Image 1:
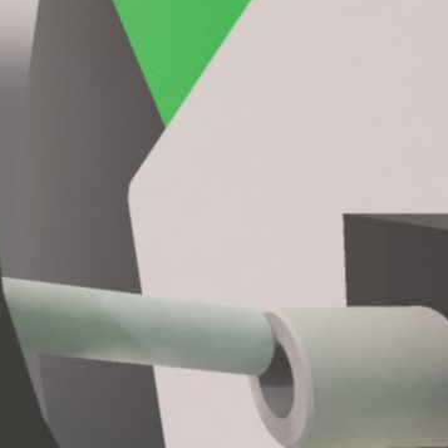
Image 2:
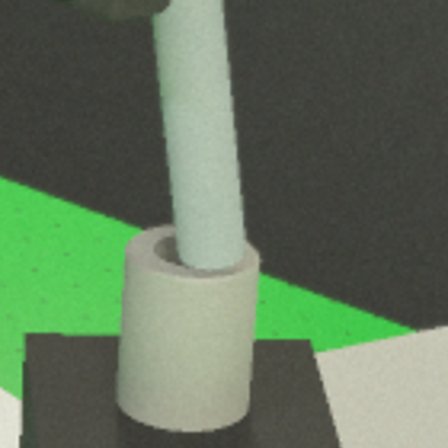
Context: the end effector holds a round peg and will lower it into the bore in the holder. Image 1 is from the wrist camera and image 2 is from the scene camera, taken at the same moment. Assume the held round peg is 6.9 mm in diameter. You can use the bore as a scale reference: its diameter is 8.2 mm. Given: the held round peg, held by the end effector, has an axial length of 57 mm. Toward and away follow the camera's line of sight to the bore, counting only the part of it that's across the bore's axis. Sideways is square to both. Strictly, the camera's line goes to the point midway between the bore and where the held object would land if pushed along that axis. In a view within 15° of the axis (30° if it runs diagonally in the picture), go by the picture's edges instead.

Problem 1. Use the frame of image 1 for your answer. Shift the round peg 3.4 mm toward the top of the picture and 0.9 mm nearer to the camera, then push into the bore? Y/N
No. That move goes the wrong way. Tilt the round peg's rear end 6° toward the bottom of the picture and 12° further from the camera, pivoting on its tip. Move the round peg 3.4 mm toward the bottom of the picture and 0.9 mm nearer to the camera. Then guide it straight in.
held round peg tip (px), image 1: (259, 342)
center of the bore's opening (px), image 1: (274, 376)
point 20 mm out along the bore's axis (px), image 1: (89, 379)
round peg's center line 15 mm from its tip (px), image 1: (134, 328)
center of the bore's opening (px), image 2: (192, 251)
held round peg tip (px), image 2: (212, 257)
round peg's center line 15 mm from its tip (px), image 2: (199, 132)
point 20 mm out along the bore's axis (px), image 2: (205, 69)
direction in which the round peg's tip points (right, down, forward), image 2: [0.01, 0.76, 0.64]
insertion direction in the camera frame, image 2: [-0.13, 0.86, 0.49]
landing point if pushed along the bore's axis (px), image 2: (212, 263)
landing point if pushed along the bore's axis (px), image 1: (266, 342)
